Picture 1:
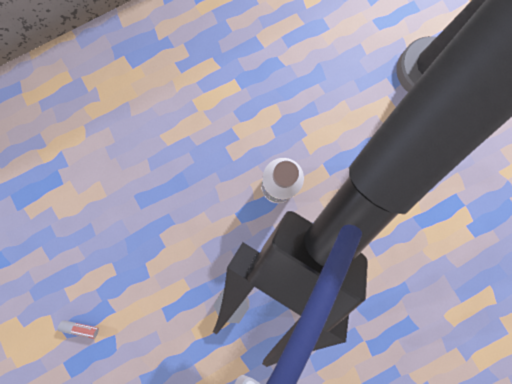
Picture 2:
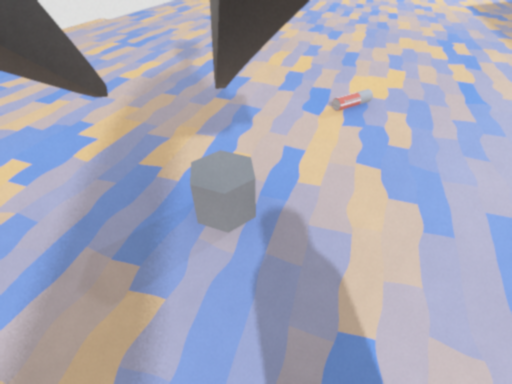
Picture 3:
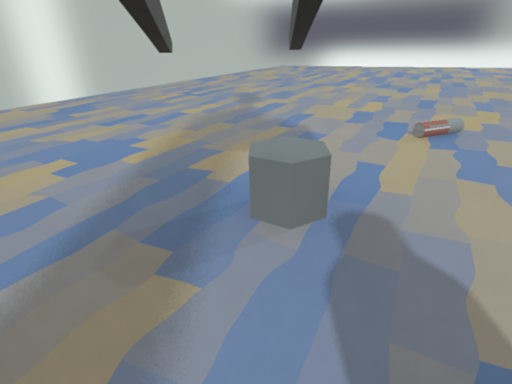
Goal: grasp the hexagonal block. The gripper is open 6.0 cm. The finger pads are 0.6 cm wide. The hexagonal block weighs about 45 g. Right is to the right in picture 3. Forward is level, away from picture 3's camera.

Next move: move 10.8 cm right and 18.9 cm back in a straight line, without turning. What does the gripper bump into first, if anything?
The bottle
